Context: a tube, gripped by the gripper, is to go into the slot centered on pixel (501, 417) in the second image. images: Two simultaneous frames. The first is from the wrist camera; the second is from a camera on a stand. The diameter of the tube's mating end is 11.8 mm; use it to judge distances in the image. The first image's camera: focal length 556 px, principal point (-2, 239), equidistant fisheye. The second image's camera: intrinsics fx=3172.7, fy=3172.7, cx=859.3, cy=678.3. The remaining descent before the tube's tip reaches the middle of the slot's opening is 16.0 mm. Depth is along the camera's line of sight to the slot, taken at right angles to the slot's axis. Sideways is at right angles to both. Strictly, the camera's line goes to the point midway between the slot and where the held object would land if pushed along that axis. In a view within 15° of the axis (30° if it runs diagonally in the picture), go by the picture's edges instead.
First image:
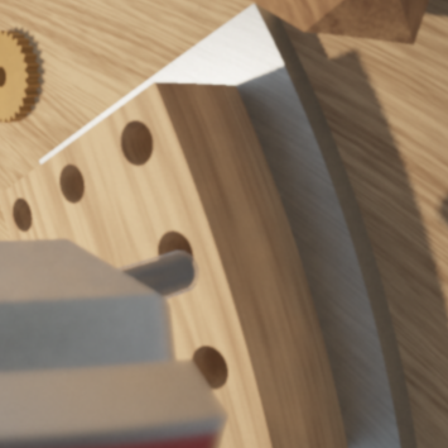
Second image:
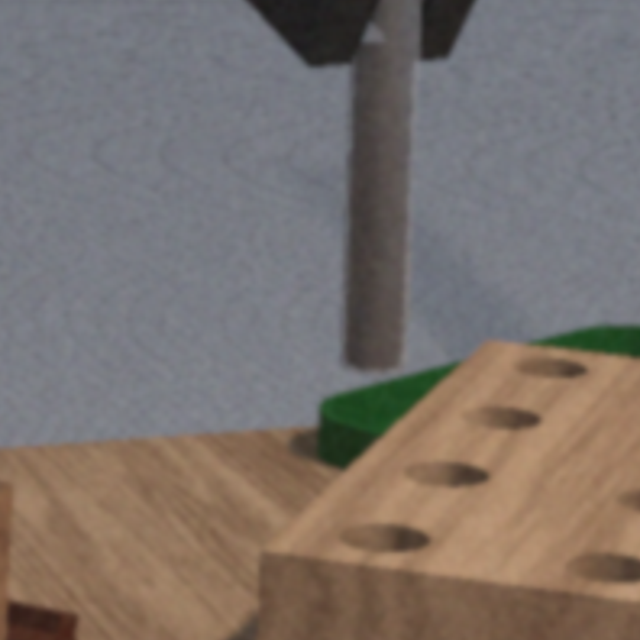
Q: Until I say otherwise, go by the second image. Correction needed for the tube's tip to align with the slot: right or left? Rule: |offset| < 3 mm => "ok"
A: right
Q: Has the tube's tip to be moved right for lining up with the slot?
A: yes
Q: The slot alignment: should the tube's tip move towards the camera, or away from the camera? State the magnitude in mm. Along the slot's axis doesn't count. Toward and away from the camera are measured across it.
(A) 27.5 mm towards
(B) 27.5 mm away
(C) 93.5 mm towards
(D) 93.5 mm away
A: B
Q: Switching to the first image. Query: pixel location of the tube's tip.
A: (184, 270)
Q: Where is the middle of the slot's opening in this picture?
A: (209, 367)
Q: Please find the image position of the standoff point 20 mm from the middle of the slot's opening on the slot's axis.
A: (169, 389)
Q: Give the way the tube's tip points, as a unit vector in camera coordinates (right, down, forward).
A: [0.84, -0.17, 0.51]
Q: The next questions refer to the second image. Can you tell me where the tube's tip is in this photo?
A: (372, 367)
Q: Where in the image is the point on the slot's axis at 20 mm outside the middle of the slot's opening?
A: (506, 314)
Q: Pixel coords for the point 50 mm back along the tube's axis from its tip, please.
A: (382, 87)
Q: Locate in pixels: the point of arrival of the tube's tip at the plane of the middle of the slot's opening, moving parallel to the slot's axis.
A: (369, 454)
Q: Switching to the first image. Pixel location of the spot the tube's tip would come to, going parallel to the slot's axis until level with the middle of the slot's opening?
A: (217, 258)
